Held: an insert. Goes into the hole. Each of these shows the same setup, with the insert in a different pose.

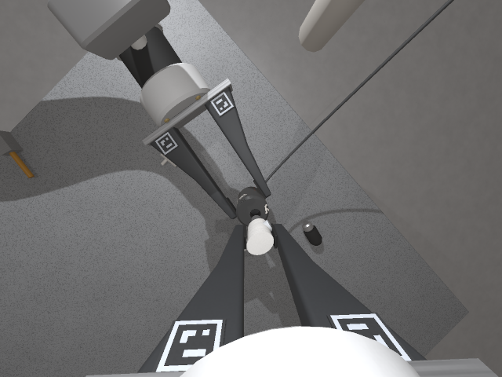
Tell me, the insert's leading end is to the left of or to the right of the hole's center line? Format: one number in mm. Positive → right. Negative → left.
0.0
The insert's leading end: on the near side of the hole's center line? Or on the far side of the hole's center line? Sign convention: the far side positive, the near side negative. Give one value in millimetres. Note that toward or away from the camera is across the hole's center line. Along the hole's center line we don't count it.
0.0
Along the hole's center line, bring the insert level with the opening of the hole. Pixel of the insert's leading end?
(255, 214)

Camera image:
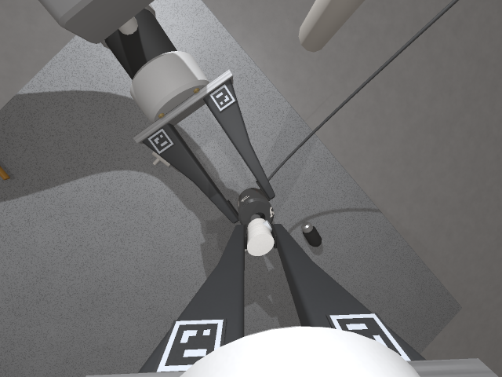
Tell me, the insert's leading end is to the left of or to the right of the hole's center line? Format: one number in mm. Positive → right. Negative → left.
-3.4
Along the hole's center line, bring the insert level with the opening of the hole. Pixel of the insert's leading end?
(255, 218)

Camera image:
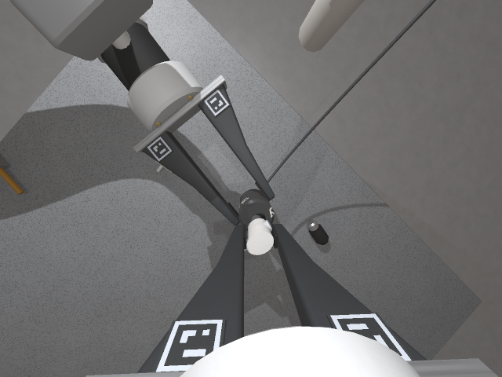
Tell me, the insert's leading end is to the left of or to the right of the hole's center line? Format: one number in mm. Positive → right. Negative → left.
-3.2
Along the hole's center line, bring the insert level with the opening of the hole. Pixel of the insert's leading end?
(256, 219)

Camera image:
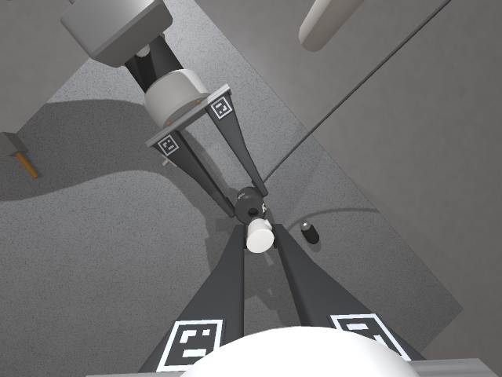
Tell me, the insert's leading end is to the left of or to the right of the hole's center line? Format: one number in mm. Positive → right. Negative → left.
1.7
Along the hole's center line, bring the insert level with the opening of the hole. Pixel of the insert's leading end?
(255, 212)

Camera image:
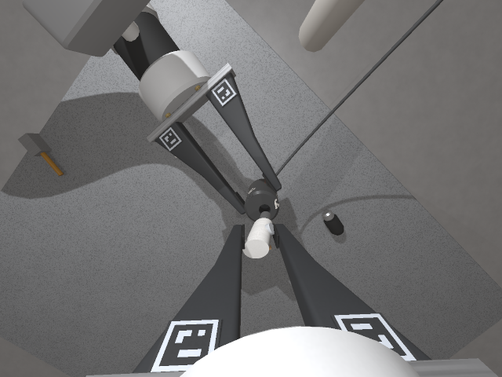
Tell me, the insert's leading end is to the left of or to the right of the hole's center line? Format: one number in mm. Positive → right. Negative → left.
1.2
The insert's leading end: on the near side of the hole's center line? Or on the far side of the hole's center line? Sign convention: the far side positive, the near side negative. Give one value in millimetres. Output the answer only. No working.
2.4
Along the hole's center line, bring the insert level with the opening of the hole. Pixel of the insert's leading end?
(266, 212)
